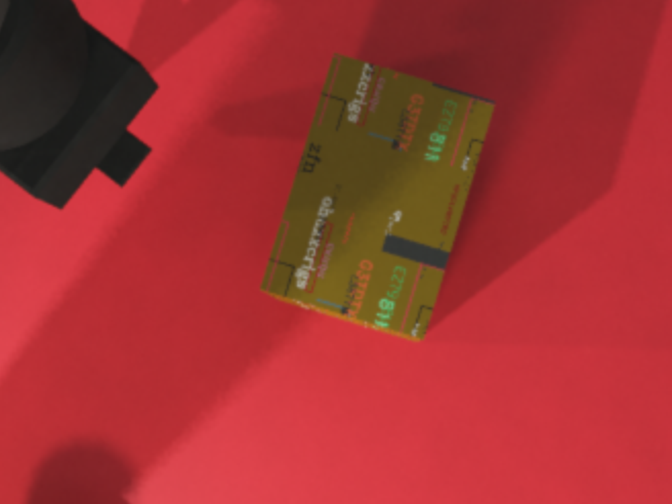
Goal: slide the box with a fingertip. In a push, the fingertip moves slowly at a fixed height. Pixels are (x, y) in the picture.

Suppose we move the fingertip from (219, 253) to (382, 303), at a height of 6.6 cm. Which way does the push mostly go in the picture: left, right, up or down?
right

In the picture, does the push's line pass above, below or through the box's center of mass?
Below it

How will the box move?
It slides, and turns counterclockwise by about 45° (seen from above).
